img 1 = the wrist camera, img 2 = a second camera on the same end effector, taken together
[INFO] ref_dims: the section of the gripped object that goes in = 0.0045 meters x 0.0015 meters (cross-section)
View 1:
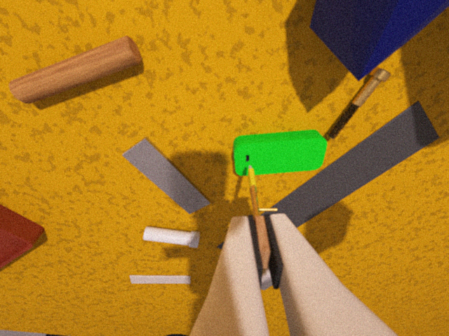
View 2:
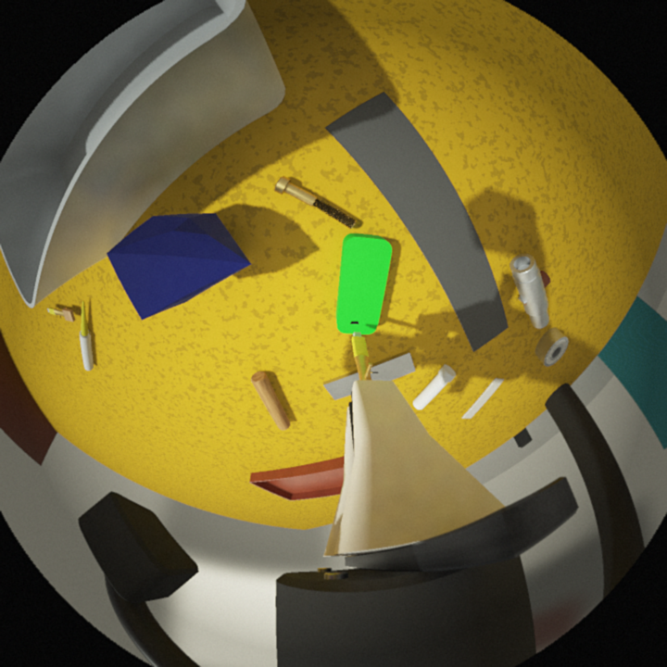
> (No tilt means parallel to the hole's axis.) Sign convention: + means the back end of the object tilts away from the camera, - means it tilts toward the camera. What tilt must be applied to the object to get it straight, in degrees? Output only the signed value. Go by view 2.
-3.0
